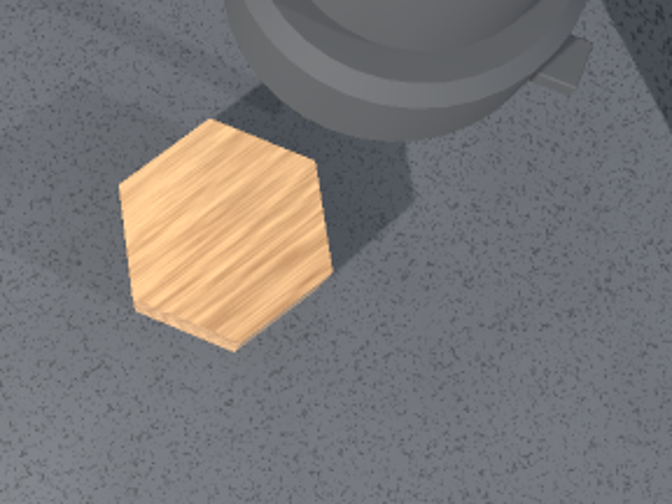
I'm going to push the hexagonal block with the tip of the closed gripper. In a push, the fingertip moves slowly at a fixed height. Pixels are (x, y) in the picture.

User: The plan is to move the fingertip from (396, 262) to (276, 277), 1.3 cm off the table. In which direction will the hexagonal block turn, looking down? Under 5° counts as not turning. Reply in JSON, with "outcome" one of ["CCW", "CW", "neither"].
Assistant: {"outcome": "CW"}
